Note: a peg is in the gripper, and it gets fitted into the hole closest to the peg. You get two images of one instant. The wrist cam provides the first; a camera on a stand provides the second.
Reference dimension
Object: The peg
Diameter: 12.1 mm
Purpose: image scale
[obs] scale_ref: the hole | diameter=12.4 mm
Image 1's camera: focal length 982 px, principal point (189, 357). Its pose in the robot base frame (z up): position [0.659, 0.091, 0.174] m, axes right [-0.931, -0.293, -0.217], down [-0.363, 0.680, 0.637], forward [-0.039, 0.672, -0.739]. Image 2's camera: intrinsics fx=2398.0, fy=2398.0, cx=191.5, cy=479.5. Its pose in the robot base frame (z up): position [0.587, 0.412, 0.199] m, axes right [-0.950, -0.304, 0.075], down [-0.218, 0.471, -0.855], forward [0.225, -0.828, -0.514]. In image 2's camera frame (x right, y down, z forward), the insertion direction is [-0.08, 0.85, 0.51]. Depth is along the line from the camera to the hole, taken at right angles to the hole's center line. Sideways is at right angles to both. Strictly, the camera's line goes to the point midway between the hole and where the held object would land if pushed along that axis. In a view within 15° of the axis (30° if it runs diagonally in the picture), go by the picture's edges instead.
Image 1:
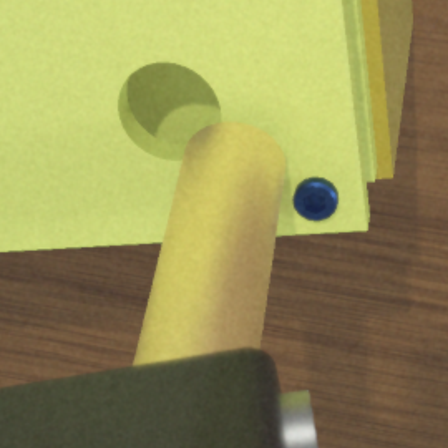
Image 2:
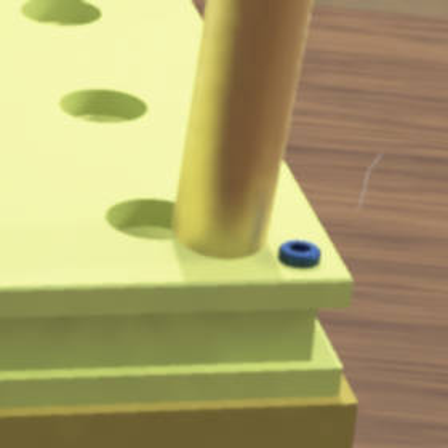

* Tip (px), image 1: (234, 163)
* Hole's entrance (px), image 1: (169, 113)
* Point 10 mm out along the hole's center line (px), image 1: (147, 154)
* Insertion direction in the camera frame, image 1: [0.22, -0.64, 0.74]
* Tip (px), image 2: (219, 229)
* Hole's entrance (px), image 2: (154, 218)
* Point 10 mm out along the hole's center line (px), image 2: (159, 145)
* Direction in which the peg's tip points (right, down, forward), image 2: [-0.13, 0.73, 0.67]
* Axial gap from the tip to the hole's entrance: 1.4 mm
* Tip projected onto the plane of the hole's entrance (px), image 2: (219, 239)
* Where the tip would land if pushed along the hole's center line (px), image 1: (236, 157)

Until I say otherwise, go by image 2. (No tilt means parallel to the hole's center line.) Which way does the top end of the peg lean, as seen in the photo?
Right

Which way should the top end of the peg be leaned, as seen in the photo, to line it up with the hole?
Left

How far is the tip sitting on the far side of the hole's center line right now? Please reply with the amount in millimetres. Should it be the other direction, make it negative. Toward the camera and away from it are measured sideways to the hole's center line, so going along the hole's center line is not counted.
-4.6

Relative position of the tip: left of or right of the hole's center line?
Right

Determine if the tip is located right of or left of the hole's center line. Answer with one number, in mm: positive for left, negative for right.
-8.3

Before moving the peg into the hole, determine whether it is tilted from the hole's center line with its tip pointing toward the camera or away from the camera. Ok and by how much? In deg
Away, 12°

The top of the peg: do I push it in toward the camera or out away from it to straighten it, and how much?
Out away from the camera, 12 degrees

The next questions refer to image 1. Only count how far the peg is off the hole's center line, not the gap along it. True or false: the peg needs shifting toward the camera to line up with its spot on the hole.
True

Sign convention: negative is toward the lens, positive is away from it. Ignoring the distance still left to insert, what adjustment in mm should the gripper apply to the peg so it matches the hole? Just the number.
-1.6
